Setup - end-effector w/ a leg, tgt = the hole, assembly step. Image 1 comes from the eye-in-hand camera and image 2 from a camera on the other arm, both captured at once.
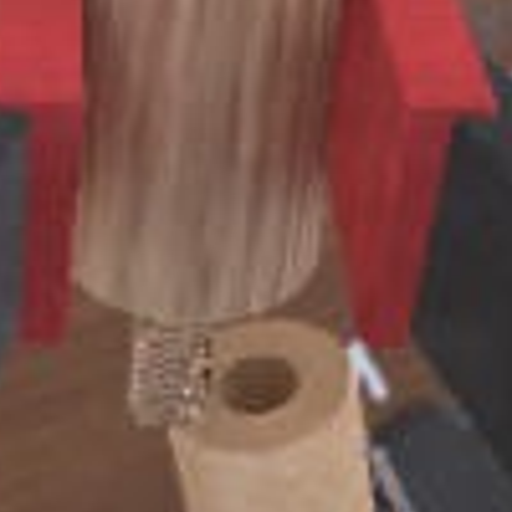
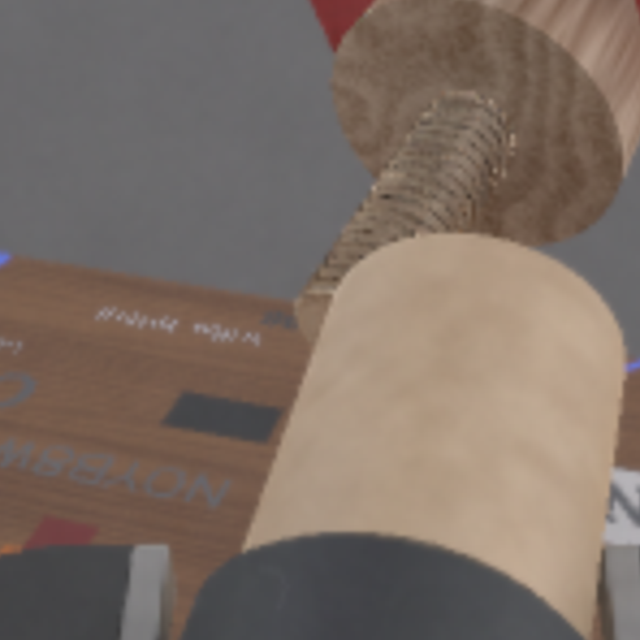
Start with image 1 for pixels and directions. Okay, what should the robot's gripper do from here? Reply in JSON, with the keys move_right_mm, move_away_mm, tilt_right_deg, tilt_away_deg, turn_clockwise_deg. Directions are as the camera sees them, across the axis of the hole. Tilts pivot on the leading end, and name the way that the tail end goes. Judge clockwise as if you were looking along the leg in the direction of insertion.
{"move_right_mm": 9.5, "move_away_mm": 0.9, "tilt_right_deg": -14, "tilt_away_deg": 1, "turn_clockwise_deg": 0}
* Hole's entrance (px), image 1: (258, 384)
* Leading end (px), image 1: (166, 403)
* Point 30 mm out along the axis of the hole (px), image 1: (216, 165)
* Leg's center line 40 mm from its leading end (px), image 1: (201, 91)
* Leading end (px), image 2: (342, 332)
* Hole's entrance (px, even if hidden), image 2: (475, 344)
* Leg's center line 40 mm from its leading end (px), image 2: (547, 10)
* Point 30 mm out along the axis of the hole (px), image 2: (536, 89)
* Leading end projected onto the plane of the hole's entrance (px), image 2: (338, 342)
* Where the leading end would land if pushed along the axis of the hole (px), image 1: (167, 409)
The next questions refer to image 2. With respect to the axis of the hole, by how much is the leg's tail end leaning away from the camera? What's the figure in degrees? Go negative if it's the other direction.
-7.3
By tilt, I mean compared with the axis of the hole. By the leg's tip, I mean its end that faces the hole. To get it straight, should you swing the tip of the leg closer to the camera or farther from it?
closer
